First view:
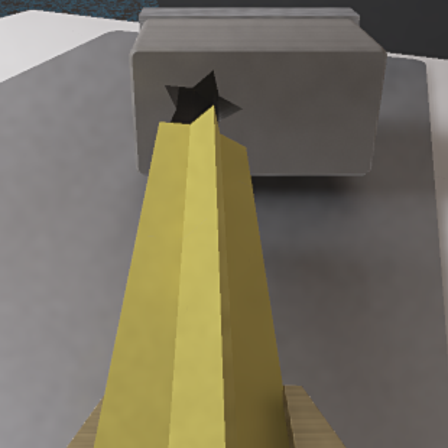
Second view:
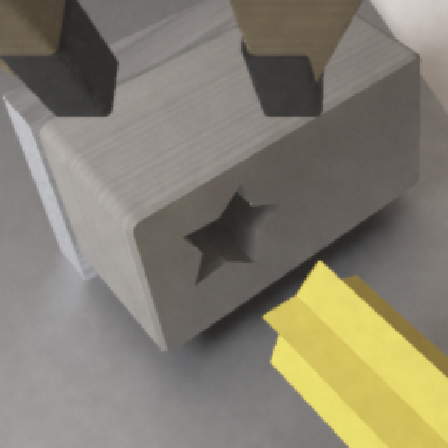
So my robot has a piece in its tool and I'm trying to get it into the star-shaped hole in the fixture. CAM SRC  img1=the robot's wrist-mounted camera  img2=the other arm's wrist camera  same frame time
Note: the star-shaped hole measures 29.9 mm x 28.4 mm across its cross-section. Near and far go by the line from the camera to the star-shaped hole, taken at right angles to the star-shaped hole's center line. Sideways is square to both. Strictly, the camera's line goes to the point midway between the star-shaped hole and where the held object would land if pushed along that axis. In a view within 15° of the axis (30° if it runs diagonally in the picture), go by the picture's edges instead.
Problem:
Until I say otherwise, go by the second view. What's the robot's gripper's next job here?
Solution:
It's lined up and straight, so slide it straight in.
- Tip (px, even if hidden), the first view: (198, 145)
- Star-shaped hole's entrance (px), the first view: (199, 108)
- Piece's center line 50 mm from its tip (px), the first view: (195, 247)
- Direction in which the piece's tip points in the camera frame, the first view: [0.00, -0.39, 0.92]
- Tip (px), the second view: (305, 307)
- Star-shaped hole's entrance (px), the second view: (232, 234)
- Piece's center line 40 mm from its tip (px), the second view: (426, 426)
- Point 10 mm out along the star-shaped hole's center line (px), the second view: (255, 258)
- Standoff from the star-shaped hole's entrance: 30 mm
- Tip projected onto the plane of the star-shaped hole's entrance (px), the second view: (232, 234)
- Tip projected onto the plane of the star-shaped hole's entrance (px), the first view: (199, 108)
